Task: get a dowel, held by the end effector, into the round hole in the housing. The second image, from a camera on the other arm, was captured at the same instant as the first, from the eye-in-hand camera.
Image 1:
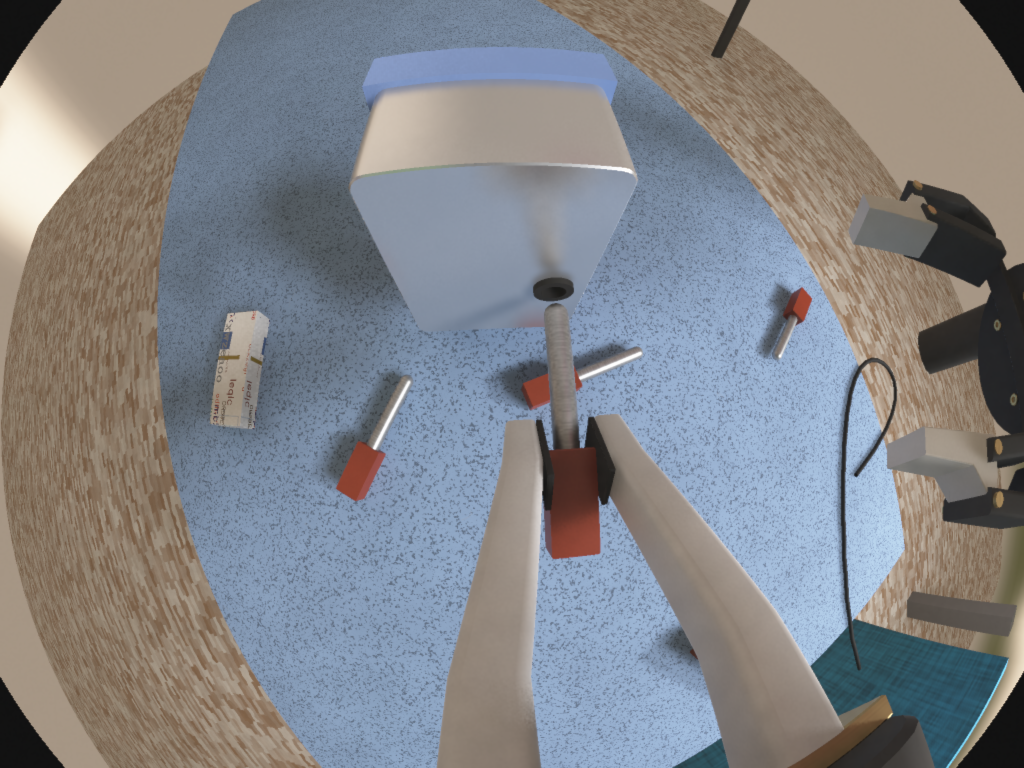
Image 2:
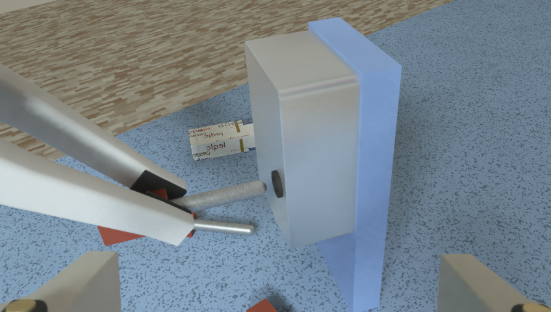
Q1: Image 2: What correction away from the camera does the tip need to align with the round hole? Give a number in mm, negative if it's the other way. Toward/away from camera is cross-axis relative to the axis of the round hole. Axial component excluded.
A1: 0.0
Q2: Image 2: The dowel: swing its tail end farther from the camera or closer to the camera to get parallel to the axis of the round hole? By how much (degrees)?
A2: 0°
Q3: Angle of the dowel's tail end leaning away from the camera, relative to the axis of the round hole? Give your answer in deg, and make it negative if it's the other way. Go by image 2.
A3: 0
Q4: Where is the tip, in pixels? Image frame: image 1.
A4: [555, 304]
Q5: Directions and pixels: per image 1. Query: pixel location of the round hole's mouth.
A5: [553, 292]
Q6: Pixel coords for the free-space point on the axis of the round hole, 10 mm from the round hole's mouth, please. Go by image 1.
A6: [556, 319]
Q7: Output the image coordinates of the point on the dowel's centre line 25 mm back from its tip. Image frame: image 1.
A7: [561, 376]
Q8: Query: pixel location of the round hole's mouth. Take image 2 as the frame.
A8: [275, 184]
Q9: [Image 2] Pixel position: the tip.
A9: [266, 186]
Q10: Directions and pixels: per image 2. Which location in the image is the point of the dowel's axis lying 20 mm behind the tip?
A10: [227, 195]
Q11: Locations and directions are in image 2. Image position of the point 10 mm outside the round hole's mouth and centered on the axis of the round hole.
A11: [255, 189]
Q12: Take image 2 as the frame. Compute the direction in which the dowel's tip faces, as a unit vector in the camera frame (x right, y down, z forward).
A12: [0.96, -0.21, 0.19]
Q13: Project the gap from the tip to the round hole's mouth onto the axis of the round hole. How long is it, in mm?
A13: 4.5 mm
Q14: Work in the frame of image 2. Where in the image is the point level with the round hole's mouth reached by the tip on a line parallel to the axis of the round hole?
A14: [275, 184]
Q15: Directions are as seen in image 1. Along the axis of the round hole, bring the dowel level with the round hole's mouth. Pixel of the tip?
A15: [553, 292]
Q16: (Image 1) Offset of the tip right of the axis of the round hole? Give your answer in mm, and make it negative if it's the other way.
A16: 0.0
